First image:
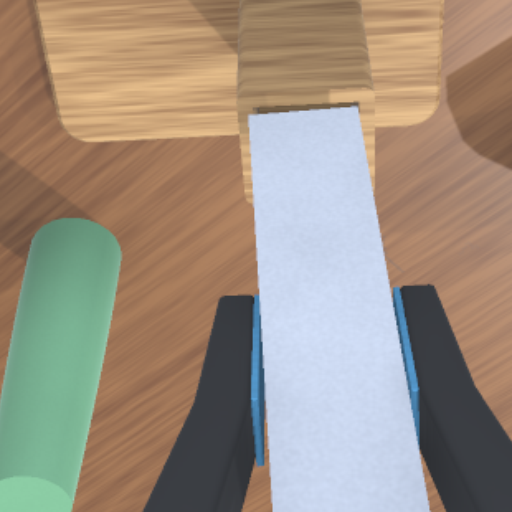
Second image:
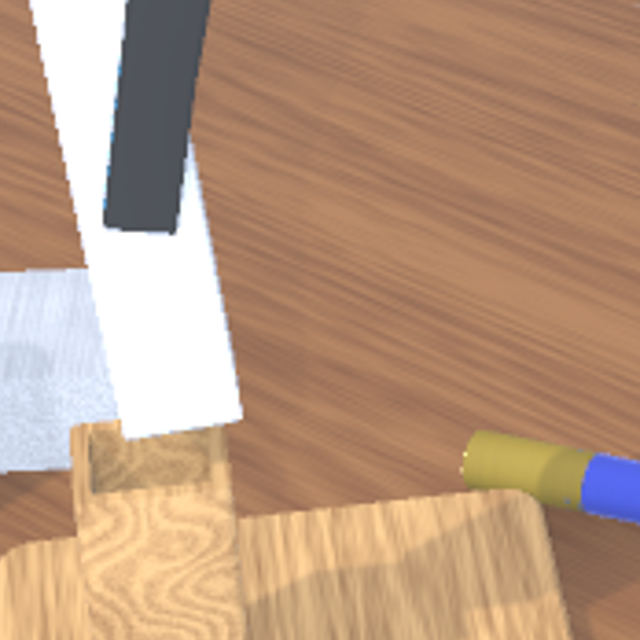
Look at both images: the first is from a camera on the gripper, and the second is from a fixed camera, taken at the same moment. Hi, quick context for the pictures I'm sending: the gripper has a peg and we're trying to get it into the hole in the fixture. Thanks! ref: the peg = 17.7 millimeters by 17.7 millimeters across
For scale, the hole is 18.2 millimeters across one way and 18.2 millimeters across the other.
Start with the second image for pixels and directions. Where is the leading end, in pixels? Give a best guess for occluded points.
[181, 403]
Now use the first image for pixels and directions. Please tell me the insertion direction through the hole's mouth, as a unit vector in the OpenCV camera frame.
[-0.03, -0.63, 0.78]
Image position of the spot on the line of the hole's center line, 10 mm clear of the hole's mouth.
[310, 182]
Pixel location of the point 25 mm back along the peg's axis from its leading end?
[316, 252]
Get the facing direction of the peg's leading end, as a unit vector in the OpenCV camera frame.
[-0.07, -0.68, 0.73]
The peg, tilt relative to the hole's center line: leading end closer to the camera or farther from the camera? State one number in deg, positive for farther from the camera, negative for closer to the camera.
-4
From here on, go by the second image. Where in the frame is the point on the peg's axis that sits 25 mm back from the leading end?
[152, 263]
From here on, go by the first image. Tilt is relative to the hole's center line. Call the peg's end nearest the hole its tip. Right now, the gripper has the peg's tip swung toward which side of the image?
Left
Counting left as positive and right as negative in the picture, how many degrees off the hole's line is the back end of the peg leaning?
-2°
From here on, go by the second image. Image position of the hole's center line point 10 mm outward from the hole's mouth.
[142, 400]
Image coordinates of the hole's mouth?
[149, 456]
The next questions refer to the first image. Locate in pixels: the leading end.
[304, 148]
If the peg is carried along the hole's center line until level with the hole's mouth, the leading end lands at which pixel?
[303, 121]
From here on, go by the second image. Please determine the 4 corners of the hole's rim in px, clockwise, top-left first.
[87, 432], [205, 419], [212, 481], [91, 494]
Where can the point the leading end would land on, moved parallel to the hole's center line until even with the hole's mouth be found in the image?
[186, 450]
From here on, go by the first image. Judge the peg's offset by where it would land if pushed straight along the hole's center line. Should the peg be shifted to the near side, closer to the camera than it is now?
No
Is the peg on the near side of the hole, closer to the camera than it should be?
Yes
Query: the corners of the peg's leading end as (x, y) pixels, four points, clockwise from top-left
[255, 116], [349, 108], [351, 179], [262, 187]
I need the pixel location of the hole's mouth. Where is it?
[308, 148]
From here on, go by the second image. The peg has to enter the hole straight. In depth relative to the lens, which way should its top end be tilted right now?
Away from the lens
